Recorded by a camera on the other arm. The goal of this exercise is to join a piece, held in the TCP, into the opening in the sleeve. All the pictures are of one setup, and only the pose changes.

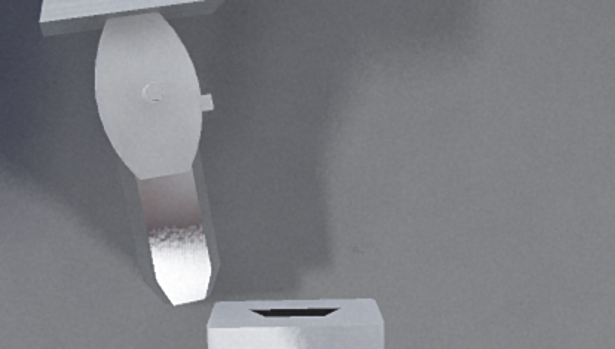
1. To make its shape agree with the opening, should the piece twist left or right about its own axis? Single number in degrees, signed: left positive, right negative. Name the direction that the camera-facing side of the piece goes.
14
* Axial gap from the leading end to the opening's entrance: 1.7 mm

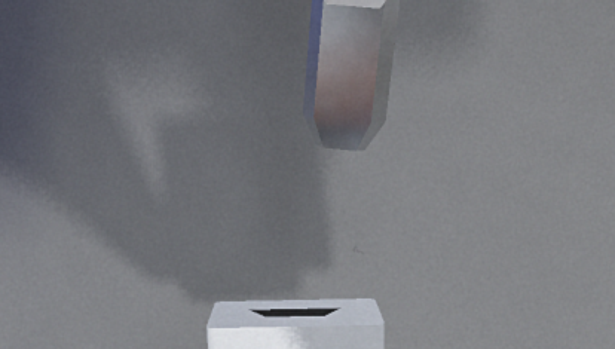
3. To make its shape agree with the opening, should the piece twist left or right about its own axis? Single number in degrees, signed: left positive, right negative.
-8
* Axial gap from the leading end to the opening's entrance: 19.5 mm

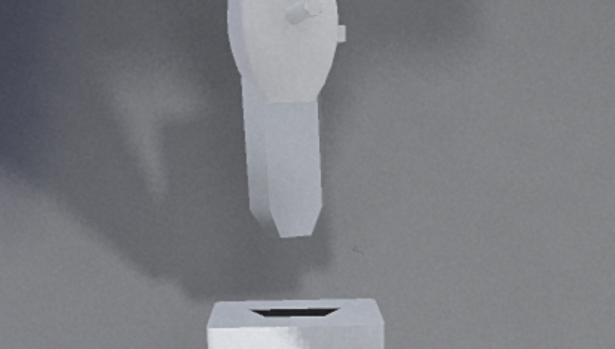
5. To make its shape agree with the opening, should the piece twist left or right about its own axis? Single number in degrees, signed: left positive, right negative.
20
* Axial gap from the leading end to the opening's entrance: 9.4 mm

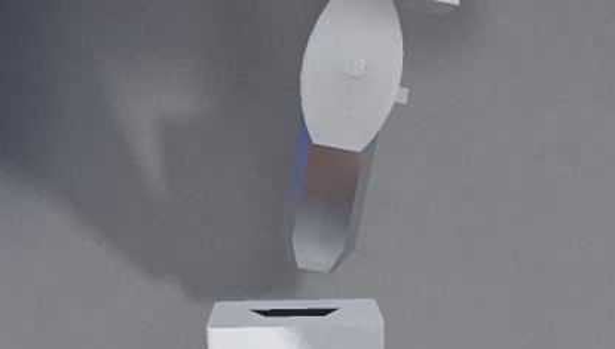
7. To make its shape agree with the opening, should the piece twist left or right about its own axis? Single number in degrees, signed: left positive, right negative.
0
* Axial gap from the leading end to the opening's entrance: 4.5 mm
